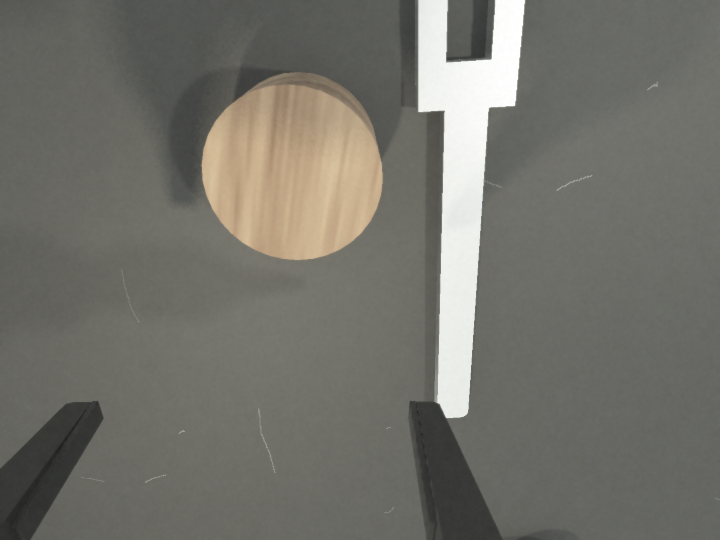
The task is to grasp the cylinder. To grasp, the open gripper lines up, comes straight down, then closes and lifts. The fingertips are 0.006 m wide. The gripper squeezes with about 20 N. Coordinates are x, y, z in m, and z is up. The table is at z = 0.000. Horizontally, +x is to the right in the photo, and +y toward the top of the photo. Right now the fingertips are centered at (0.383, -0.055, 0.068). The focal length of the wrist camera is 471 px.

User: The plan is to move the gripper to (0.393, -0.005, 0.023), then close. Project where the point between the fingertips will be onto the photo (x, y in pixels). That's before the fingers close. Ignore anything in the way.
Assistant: (295, 176)

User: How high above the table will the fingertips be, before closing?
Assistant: 0.023 m

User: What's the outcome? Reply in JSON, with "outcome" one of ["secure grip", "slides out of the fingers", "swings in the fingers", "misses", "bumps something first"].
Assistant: {"outcome": "secure grip"}

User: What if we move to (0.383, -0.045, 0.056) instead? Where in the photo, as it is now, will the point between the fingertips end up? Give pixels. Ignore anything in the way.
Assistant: (260, 349)

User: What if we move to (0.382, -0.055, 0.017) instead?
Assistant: (276, 305)

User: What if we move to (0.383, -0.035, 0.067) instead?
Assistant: (248, 345)

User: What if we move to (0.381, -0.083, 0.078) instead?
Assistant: (252, 512)

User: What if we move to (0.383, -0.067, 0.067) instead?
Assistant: (261, 439)

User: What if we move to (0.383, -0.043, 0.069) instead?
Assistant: (251, 377)
